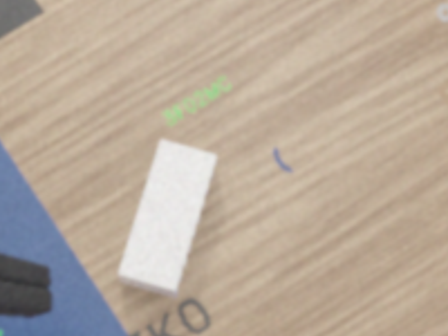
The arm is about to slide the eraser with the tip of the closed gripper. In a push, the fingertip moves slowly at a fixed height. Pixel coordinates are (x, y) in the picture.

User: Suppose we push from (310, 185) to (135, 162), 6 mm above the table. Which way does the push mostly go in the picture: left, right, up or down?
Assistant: left

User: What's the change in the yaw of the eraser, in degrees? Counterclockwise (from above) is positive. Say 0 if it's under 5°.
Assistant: 66
